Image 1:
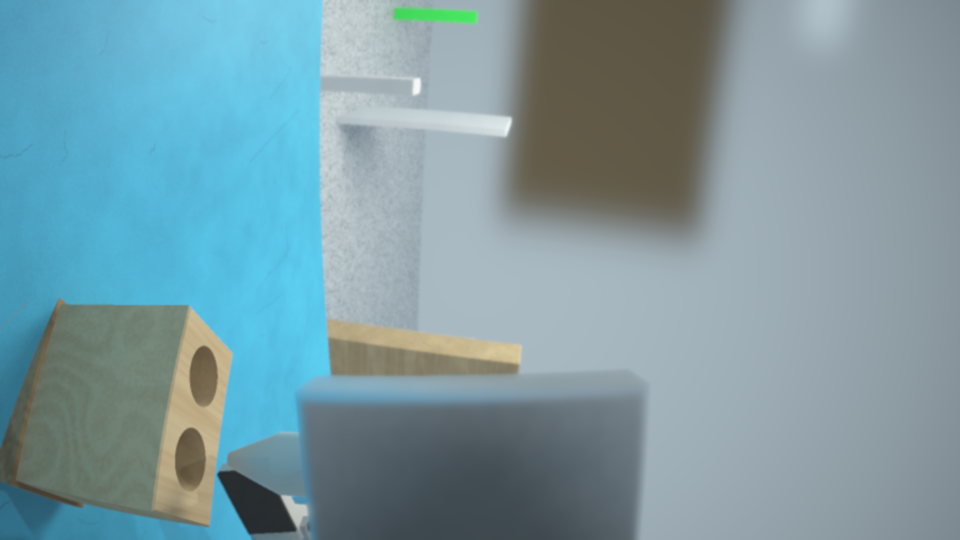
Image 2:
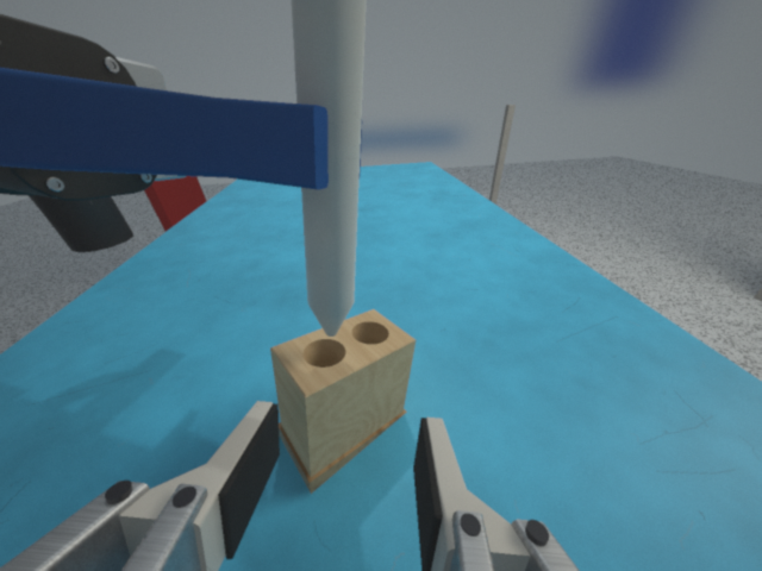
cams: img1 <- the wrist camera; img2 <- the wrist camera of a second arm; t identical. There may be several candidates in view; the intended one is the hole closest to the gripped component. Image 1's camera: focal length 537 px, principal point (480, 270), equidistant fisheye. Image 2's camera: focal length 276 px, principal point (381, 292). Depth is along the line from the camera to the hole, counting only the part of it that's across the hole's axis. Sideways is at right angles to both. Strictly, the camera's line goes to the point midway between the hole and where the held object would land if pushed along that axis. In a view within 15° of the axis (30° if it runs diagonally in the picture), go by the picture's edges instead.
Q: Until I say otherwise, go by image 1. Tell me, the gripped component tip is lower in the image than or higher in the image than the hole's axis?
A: Higher
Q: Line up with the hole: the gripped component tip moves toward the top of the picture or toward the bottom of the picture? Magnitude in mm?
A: Down, 1.2 mm
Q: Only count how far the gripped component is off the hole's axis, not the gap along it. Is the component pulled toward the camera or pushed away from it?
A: pushed
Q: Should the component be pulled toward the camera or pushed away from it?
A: pulled
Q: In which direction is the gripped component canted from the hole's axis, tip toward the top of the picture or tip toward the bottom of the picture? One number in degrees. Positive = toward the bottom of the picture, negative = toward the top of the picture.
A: 0
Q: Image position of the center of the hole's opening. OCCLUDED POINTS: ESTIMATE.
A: (191, 459)
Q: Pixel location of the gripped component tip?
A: (230, 459)
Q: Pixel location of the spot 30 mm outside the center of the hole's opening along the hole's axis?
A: (282, 467)
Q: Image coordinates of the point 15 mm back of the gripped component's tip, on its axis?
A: (276, 463)
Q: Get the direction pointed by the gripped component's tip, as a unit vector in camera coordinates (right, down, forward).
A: [-1.00, 0.02, -0.02]
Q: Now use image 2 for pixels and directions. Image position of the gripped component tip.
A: (331, 333)
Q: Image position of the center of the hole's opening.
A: (324, 352)
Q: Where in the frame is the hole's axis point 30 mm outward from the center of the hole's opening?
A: (323, 295)
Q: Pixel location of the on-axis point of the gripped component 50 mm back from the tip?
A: (330, 219)
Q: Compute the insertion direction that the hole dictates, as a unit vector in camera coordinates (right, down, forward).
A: [-0.08, 0.87, 0.48]
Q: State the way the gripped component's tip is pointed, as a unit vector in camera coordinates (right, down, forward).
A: [-0.08, 0.87, 0.48]
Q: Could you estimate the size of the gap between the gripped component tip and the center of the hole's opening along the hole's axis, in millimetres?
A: 11.9 mm
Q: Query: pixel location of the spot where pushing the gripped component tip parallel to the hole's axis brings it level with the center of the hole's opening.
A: (331, 354)
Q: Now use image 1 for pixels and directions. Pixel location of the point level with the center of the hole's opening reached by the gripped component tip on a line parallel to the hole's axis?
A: (196, 456)
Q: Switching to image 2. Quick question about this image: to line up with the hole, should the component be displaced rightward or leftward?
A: It should be displaced leftward.
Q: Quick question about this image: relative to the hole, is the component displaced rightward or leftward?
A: It's displaced rightward.
